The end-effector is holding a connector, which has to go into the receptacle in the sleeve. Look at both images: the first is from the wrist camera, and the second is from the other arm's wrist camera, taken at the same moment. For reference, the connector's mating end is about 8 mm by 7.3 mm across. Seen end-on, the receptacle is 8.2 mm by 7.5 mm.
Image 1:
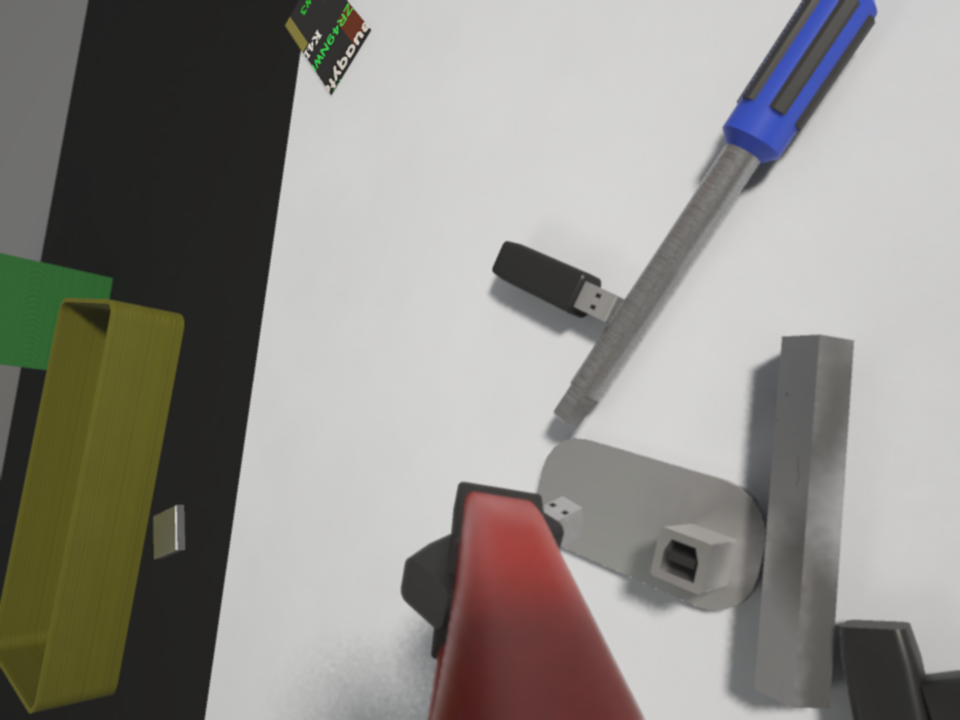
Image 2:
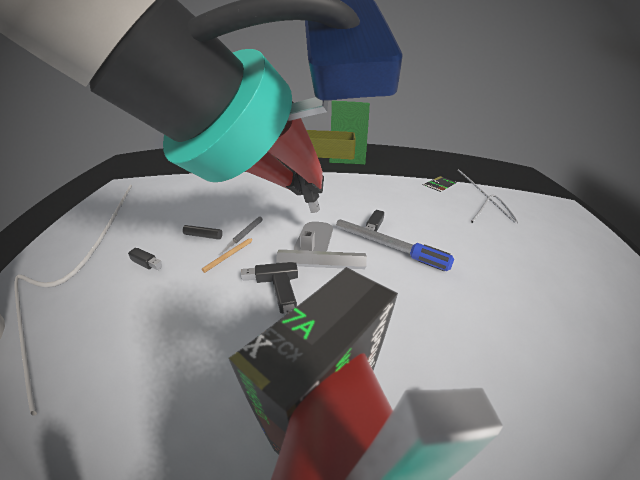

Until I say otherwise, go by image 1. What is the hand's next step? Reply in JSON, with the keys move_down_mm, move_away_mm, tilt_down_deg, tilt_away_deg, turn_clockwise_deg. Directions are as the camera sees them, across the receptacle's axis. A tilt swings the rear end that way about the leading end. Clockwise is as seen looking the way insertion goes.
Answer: {"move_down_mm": 12.7, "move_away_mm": -19.5, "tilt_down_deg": -15, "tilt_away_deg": -6, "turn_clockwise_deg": -11}
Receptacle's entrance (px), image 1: [680, 559]
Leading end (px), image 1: [569, 514]
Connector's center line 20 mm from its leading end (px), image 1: [515, 543]
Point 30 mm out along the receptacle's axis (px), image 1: [614, 573]
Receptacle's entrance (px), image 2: [307, 233]
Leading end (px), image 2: [315, 210]
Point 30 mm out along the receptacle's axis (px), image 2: [307, 203]
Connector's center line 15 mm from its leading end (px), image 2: [311, 196]
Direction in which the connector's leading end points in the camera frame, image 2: [0.25, 0.83, 0.50]
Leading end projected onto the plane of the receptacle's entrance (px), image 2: [315, 221]
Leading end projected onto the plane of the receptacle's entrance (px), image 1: [595, 513]

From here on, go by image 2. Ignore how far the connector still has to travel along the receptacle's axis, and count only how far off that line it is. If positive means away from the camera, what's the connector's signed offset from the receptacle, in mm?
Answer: +22.0 mm

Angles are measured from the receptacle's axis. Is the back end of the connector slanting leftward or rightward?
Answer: It slants leftward.

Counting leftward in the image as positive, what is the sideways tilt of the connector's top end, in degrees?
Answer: 16°
